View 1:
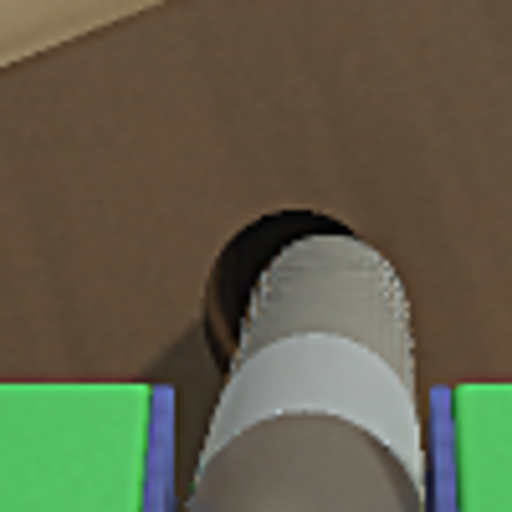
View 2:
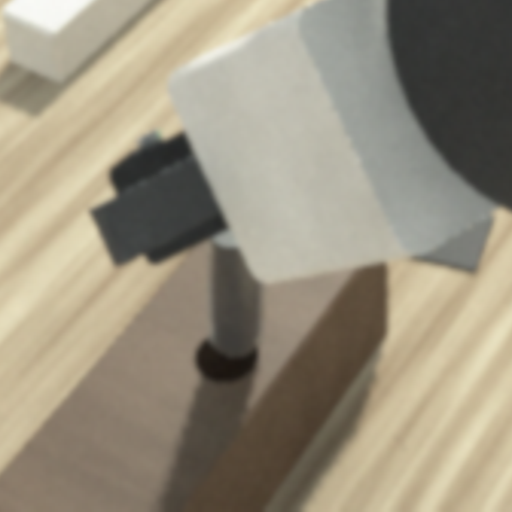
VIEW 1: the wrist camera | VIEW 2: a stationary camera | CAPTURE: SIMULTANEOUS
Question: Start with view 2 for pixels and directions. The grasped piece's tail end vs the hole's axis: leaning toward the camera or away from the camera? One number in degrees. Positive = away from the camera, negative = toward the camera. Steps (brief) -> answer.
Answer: If it were straight, the grasped piece would be seen about 40° from end-on
It's seen about 36° from end-on
Its tail end leans 40 - 36 = 4° toward the camera, so its leading end points away from the camera
Answer: -4

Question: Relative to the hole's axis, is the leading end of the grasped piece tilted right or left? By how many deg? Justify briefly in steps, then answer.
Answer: Leading end at [236, 335]
30 mm back along its center line: [235, 245]
If it were straight, that would be at [227, 237]
The difference has a component of 7.1 px right
At about 4.99 px/mm, that's 7.1 / 4.99 = 1.4 mm
Its tail end leans asin(1.4 / 30) = 3° that way, so its leading end points left
Answer: Left, 3°

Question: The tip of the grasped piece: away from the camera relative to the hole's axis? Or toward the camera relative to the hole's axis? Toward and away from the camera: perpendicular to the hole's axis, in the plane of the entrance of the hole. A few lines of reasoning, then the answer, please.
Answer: Leading end at [236, 335], hole at [226, 356]
Gap along the axis ≈ 4.8 mm
Pushed straight in, it lands at [237, 350]
Its miss has a component of 4.4 px away from the camera
Scale that way ≈ 3.78 px/mm
Offset = 4.4 / 3.78 = 1.2 mm
Answer: Away

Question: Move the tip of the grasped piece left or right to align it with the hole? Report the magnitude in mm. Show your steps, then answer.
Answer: Leading end at [236, 335], hole at [226, 356]
Gap along the axis ≈ 4.8 mm
Pushed straight in, it lands at [237, 350]
Its miss has a component of 11.5 px right
Scale that way ≈ 4.74 px/mm
Offset = 11.5 / 4.74 = 2.4 mm
Answer: Left, 2.4 mm
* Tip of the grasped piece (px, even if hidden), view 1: [329, 320]
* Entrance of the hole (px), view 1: [295, 310]
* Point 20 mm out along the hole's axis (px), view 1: [283, 339]
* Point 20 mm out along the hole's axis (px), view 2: [220, 292]
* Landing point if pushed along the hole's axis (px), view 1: [331, 313]
